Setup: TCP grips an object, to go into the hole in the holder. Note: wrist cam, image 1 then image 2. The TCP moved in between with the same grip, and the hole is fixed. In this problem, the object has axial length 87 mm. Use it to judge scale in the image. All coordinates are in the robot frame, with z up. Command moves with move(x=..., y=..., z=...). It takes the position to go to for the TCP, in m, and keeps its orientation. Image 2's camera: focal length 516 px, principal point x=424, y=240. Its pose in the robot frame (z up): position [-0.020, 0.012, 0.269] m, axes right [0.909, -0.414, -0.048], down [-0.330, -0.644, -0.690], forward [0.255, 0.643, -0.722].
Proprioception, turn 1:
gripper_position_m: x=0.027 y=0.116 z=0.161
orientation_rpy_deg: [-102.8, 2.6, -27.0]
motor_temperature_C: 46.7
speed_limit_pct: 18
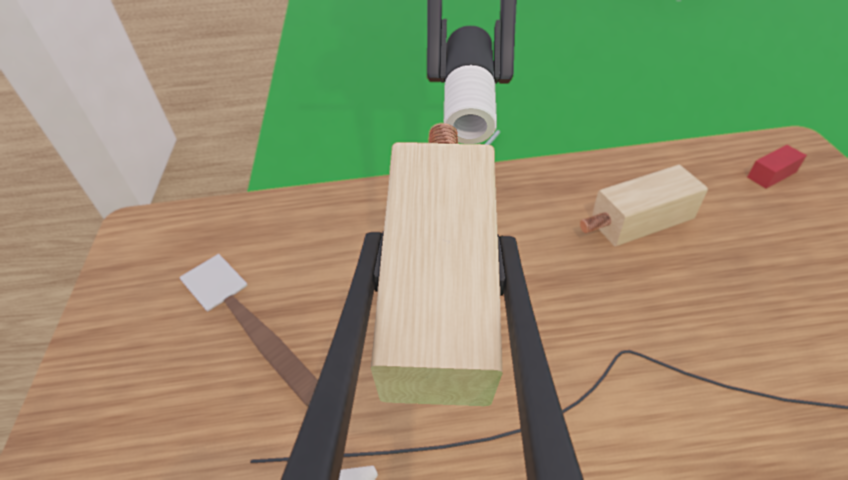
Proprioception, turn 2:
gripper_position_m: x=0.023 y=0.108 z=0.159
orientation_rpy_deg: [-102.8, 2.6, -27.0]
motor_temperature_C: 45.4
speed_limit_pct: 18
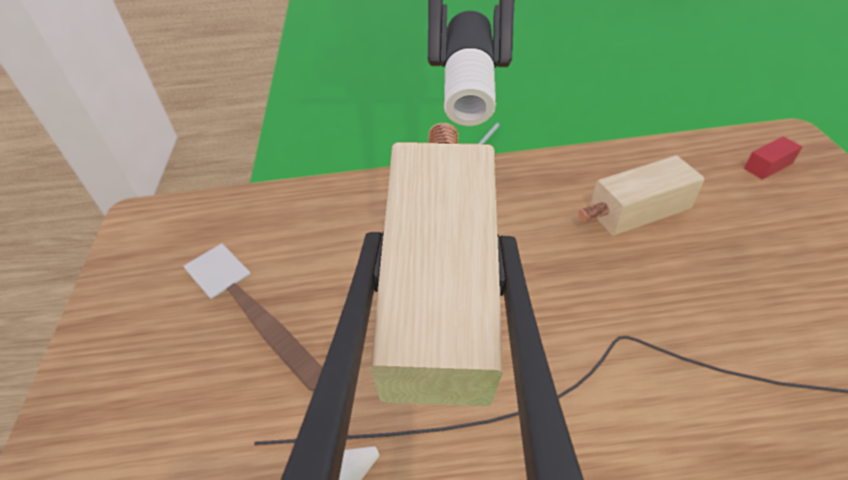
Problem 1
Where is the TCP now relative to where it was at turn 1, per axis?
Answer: x=-0.004 y=-0.008 z=-0.002
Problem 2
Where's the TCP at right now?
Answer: x=0.023 y=0.108 z=0.159
